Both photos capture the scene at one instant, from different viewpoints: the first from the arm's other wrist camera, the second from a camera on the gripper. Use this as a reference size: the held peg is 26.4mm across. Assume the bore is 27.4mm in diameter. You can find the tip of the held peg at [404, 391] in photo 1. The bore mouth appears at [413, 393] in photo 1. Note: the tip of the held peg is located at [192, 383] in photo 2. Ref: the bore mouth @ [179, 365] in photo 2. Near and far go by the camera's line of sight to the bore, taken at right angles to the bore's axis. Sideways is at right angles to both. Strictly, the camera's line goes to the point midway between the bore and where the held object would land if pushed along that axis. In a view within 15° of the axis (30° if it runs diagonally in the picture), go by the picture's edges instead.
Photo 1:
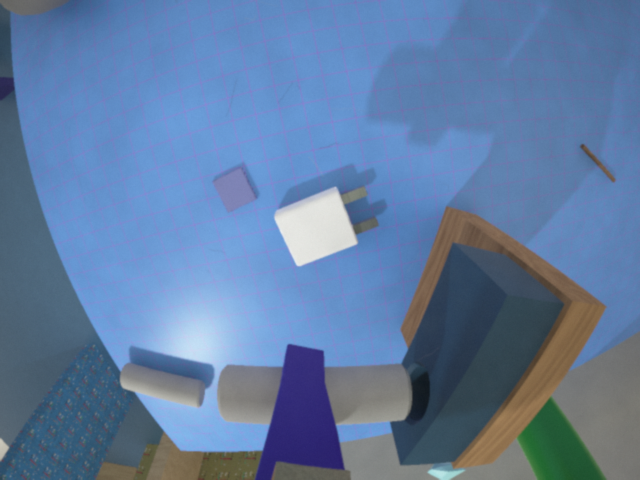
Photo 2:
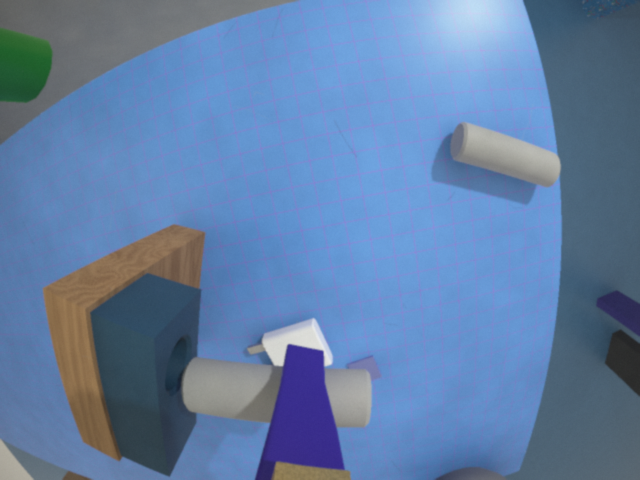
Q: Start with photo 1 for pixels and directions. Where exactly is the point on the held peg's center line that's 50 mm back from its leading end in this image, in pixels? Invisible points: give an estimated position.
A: [291, 396]
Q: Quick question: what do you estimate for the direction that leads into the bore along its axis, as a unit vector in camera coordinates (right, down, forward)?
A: [0.97, 0.20, 0.12]
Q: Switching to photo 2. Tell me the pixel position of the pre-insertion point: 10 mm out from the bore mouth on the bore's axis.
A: [198, 372]
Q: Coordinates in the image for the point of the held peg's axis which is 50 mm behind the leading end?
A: [298, 396]
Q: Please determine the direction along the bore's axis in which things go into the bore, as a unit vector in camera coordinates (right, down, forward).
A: [-0.97, -0.23, -0.02]
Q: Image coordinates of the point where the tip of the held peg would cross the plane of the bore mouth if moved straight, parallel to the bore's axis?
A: [176, 378]
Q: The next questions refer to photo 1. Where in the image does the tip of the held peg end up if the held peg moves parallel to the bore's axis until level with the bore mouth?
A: [420, 392]
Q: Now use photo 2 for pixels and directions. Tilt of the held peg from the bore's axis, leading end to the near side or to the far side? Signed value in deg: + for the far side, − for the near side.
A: 9
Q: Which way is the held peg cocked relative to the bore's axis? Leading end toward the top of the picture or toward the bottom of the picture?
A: down
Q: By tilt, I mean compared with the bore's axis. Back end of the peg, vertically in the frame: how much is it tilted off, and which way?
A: 9°, up
